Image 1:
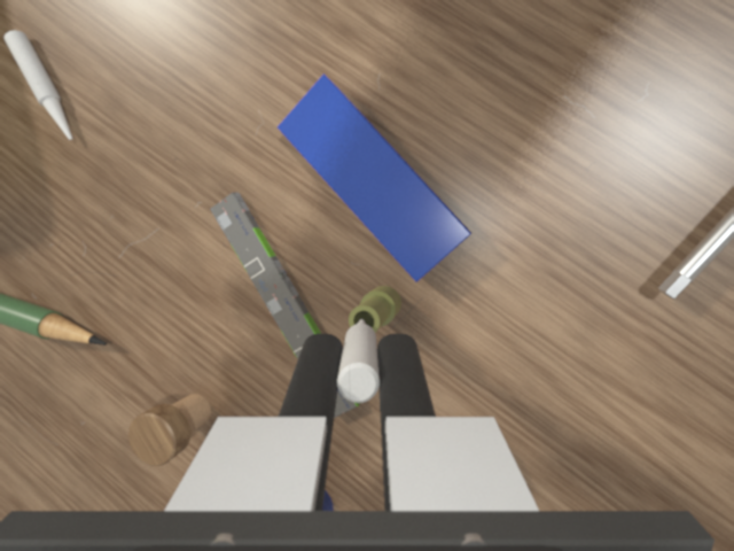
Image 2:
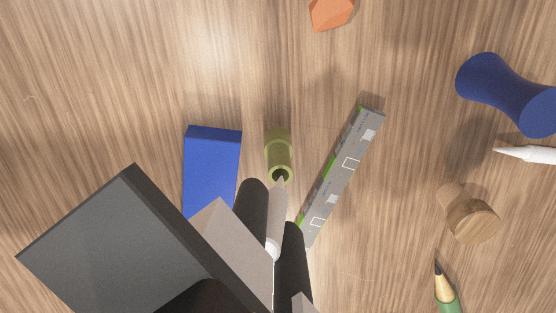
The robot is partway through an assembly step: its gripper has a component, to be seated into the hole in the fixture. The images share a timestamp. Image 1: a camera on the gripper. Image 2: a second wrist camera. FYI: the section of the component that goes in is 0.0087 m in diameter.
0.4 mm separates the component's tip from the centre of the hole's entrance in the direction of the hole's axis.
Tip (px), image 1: (361, 321)
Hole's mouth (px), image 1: (363, 321)
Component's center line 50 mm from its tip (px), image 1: (359, 360)
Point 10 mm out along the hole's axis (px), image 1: (357, 326)
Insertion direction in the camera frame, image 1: [0.24, -0.13, 0.96]
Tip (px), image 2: (281, 176)
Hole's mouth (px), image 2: (280, 175)
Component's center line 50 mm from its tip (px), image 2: (270, 224)
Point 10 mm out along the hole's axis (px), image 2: (281, 186)
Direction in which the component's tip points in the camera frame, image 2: [0.10, -0.33, 0.94]
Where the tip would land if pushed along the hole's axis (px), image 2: (281, 176)
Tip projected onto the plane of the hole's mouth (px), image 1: (362, 321)
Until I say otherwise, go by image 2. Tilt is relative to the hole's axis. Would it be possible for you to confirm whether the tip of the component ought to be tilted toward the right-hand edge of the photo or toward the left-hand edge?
It ought to be tilted toward the left-hand edge.
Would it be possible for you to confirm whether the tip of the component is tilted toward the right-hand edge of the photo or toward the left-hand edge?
It is tilted toward the right-hand edge.
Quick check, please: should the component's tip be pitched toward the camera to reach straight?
Yes
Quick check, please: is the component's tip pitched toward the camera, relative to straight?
No
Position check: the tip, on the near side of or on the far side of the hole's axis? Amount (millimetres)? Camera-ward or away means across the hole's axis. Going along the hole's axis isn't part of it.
Far side, 1 mm
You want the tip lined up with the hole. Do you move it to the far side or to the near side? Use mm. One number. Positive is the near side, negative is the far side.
1
